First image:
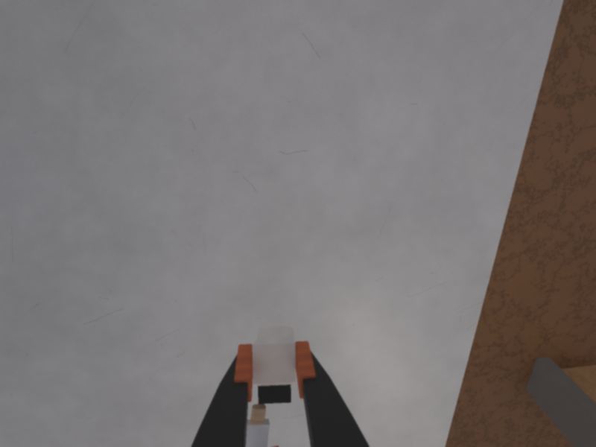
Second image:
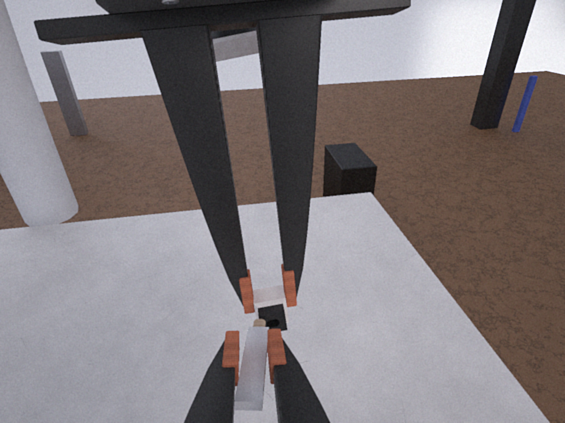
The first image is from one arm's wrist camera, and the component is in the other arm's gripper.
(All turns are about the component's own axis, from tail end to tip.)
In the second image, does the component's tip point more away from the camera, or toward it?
away
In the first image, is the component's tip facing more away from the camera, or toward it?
toward
